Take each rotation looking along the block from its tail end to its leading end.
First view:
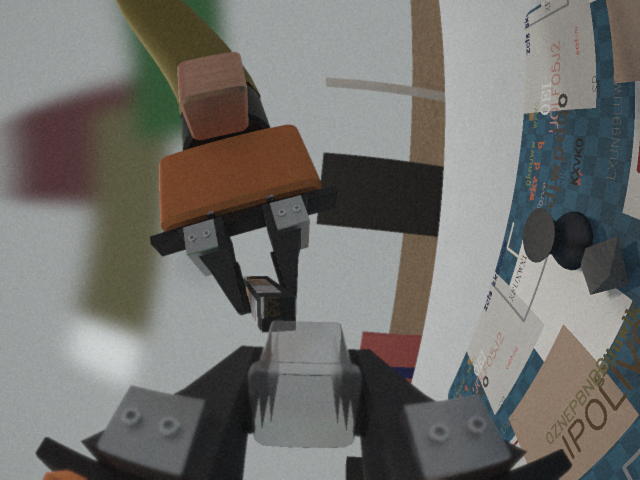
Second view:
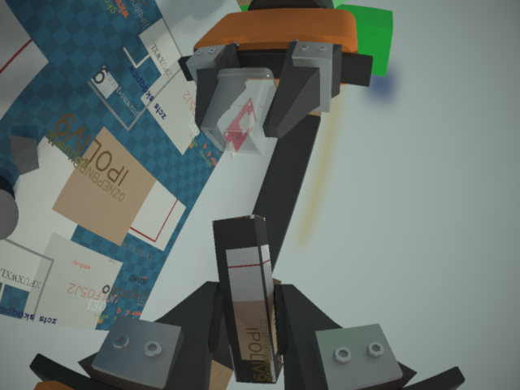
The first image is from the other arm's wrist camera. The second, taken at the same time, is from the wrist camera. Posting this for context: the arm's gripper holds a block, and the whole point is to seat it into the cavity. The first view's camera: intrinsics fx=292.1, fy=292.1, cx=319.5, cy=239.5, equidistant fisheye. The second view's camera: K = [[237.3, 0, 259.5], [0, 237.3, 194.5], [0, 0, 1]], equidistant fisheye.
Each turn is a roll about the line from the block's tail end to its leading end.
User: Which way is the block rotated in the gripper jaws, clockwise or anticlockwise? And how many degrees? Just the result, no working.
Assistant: 17° anticlockwise
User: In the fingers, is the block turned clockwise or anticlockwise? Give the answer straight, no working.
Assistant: Anticlockwise
